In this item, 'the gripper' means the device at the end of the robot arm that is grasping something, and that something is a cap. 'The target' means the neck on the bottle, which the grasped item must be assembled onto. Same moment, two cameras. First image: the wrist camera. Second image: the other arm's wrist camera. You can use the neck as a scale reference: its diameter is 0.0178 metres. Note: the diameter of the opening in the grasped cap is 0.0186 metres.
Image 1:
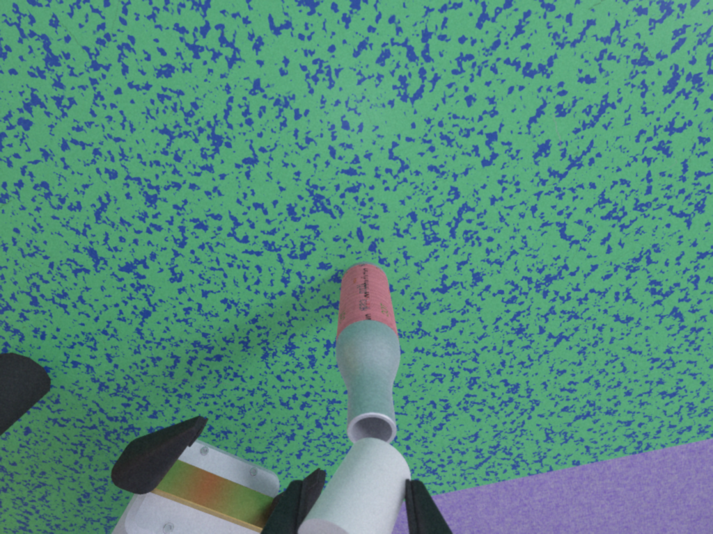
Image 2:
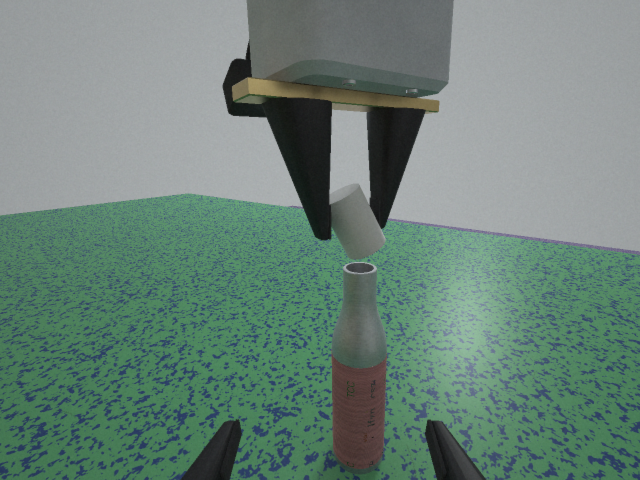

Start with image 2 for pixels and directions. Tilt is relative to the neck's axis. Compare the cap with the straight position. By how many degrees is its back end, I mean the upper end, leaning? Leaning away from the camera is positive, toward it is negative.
-9.4°
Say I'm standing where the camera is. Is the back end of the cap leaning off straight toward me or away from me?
Toward
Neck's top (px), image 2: (359, 267)
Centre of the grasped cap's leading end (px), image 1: (379, 466)
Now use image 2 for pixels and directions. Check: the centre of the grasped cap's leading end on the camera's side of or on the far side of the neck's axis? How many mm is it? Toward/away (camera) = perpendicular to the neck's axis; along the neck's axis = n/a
1 mm to the camera's side
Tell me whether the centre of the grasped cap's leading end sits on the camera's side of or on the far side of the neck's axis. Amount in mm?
1 mm to the camera's side
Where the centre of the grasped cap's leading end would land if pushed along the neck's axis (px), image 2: (366, 268)
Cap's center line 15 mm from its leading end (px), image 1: (360, 504)
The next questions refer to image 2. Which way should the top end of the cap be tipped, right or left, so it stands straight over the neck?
It should be tipped right.
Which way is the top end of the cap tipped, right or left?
It's tipped left.
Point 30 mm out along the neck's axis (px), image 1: (376, 523)
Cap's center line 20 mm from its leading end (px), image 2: (349, 214)
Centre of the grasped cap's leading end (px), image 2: (366, 247)
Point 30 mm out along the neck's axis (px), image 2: (360, 211)
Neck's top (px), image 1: (371, 432)
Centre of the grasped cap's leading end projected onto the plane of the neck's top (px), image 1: (377, 437)
